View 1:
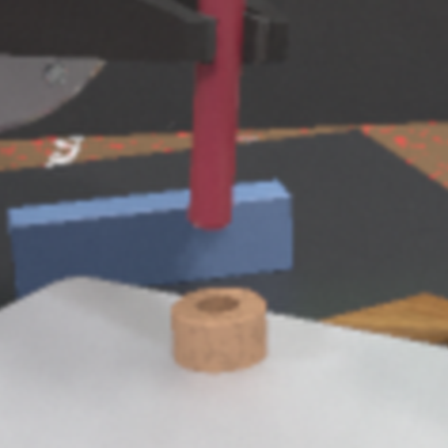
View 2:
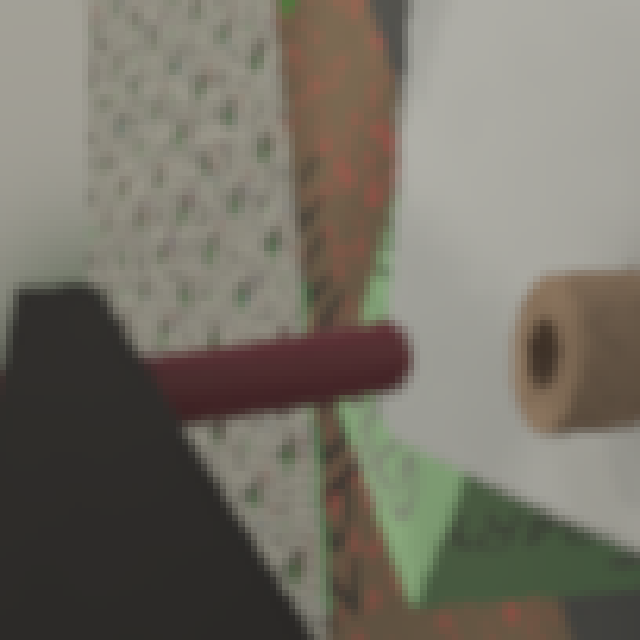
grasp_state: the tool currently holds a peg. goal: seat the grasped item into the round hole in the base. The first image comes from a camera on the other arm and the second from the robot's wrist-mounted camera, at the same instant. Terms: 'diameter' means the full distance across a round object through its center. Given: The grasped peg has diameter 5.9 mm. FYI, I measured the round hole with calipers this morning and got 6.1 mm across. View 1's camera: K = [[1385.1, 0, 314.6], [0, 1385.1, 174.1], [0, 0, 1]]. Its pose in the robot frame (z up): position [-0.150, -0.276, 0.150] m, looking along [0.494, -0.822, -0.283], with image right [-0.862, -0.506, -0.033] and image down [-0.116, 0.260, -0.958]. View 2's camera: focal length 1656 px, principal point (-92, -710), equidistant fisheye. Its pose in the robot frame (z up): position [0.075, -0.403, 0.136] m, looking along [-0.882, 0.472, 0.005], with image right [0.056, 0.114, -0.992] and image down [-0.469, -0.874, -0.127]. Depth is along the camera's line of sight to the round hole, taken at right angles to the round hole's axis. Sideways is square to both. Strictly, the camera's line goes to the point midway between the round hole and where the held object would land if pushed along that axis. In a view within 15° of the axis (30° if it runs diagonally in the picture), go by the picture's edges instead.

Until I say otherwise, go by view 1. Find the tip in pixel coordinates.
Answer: (209, 226)
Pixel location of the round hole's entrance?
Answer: (218, 304)
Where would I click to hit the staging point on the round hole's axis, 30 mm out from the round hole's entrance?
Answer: (206, 91)
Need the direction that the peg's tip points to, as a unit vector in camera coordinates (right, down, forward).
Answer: [-0.07, 0.99, 0.14]
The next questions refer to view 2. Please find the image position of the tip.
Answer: (404, 353)
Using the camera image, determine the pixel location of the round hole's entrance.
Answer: (543, 354)
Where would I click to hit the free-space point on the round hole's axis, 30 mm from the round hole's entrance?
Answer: (155, 356)
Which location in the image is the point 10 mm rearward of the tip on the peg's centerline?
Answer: (273, 376)
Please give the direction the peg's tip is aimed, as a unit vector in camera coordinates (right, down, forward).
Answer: [1.00, -0.03, 0.07]
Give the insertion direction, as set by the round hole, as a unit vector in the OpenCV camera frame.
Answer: [0.99, 0.13, 0.00]
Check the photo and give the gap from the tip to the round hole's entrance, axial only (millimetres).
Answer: 11.4
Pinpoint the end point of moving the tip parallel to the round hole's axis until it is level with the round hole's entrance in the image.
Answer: (545, 348)
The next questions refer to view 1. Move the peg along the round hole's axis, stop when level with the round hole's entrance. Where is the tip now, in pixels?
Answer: (214, 305)
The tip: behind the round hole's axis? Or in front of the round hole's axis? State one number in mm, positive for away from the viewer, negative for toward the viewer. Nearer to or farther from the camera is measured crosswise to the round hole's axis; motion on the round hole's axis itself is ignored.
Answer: -0.2
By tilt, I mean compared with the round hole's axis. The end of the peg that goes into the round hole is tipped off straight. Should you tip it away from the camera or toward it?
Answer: away
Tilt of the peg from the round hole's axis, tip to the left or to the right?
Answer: Left
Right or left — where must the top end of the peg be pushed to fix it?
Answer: It must be pushed to the left.
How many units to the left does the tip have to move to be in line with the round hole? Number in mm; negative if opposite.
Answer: -0.6
